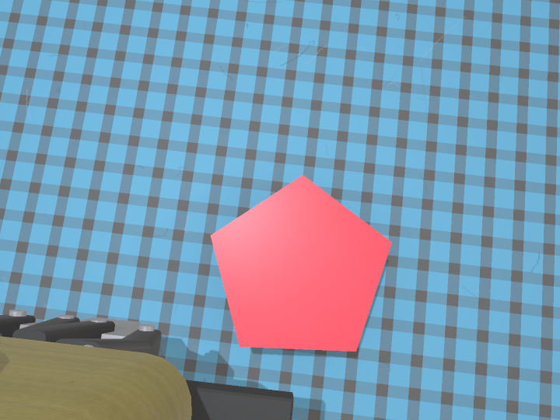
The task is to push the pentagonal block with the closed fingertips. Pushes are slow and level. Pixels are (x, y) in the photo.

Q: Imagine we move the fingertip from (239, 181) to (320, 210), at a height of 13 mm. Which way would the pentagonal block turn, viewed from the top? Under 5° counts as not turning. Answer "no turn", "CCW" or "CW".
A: CW
